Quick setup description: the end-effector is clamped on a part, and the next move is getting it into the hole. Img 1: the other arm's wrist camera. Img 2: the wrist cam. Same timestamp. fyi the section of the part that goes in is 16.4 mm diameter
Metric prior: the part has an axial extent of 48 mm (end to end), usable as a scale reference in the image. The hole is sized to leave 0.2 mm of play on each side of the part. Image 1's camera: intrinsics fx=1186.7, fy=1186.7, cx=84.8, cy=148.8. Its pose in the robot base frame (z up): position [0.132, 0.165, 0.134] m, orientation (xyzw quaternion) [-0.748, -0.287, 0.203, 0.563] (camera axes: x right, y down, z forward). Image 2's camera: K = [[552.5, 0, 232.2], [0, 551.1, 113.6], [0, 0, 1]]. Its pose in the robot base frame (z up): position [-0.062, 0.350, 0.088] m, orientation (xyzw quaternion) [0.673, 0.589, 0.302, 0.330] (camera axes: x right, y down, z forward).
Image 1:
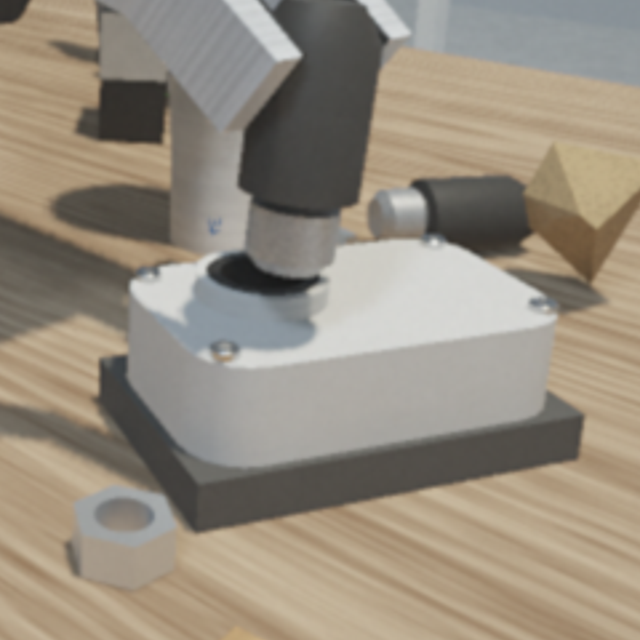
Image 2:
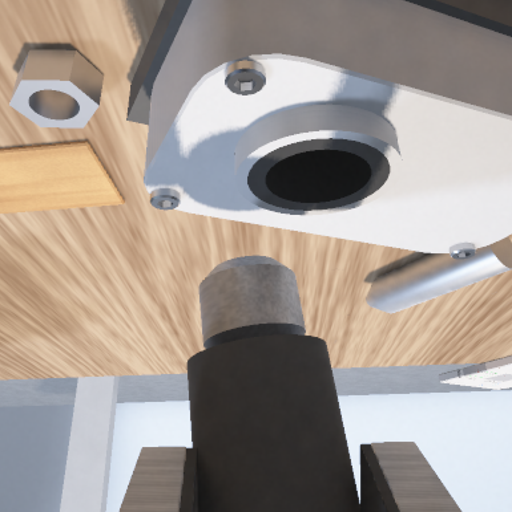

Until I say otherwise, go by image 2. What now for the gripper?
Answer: Swing the part's rear end 6° left, pivoting on its tip. Move the part 13.0 mm right and 13.6 mm towards the camera. Then push it straight in.
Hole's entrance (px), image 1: (262, 273)
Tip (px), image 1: (287, 266)
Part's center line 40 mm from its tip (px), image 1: (318, 48)
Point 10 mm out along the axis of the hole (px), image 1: (265, 225)
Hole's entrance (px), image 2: (317, 178)
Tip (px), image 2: (245, 269)
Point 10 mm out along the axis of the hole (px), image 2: (325, 236)
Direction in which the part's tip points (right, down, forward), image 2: [-0.12, -0.80, 0.59]
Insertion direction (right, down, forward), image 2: [-0.02, -0.80, 0.60]
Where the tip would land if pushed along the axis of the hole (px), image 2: (243, 220)
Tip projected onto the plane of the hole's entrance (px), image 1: (283, 312)

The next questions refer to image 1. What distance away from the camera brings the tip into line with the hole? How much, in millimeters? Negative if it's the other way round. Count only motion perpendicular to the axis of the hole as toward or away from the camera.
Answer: 18.3
